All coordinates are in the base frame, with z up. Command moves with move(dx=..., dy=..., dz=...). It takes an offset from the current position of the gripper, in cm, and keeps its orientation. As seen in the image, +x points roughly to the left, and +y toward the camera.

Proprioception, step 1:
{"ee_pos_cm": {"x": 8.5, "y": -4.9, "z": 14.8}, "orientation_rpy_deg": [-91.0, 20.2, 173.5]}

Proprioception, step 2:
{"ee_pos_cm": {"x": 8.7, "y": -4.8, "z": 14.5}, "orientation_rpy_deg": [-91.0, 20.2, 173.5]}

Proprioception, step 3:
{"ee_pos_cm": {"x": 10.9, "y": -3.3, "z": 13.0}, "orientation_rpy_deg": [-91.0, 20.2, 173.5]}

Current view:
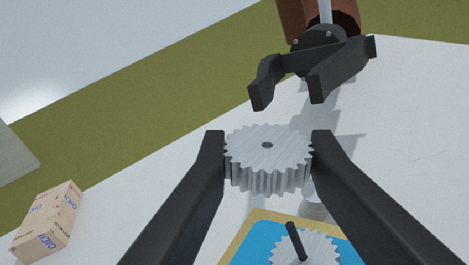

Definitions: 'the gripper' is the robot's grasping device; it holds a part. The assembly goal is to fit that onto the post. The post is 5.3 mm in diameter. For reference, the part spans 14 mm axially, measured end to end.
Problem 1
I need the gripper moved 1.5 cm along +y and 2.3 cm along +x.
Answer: move(dx=2.3, dy=1.5, dz=0.0)
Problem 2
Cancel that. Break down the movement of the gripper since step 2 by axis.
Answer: {"x": 2.2, "y": 1.5, "z": -1.5}
